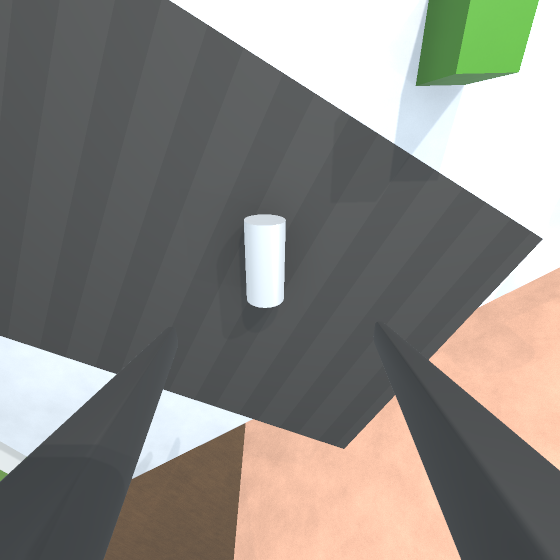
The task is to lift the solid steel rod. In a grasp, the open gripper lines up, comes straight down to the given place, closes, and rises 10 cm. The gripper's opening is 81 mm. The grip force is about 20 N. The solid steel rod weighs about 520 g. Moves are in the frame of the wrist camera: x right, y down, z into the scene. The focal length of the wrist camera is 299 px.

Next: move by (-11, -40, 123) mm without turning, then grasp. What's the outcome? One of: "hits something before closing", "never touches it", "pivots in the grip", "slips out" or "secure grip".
slips out

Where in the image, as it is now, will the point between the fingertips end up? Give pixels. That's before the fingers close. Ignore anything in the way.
(265, 257)

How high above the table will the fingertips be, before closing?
29 mm
